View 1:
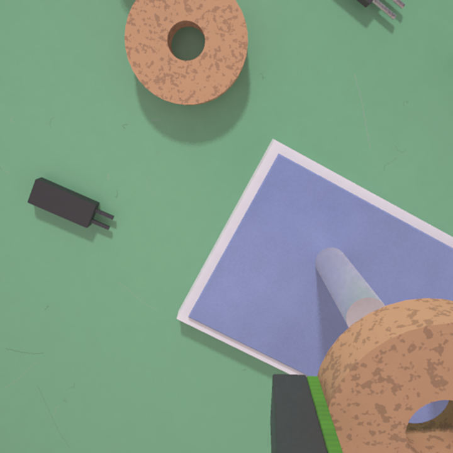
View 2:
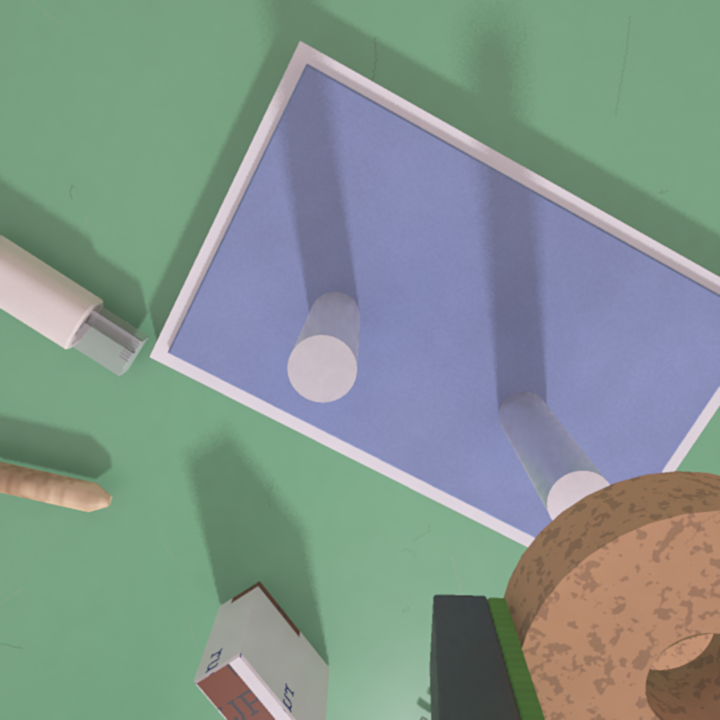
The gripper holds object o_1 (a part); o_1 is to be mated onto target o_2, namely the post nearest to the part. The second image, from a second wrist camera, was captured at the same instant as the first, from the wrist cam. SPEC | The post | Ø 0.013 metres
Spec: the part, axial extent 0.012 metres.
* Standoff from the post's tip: 41.1 mm
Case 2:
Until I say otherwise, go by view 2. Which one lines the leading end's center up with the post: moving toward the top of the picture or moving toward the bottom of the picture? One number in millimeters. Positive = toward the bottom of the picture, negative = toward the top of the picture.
0.0
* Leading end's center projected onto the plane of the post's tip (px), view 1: (366, 317)
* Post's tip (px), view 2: (580, 501)
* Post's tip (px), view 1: (367, 317)
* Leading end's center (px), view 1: (417, 395)
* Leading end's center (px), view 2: (664, 625)
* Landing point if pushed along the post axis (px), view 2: (582, 502)
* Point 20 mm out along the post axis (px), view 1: (388, 348)
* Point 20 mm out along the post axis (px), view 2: (613, 552)
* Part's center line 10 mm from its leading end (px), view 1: (436, 424)
